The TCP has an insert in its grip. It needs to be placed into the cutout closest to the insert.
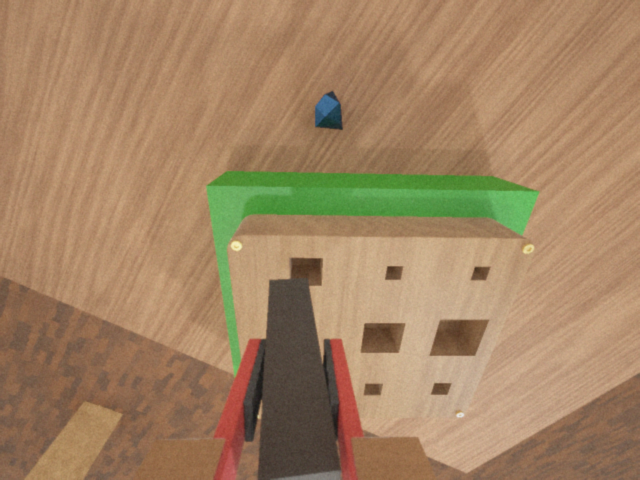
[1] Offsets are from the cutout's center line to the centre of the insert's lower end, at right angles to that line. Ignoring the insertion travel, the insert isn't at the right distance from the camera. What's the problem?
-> It's too close to the camera.
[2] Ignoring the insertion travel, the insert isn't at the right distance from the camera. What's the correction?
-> Move it farther from the camera.
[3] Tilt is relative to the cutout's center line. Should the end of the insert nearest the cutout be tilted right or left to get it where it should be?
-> right
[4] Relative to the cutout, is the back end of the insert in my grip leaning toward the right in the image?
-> Yes
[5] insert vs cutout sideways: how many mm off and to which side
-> 7.8 mm, left
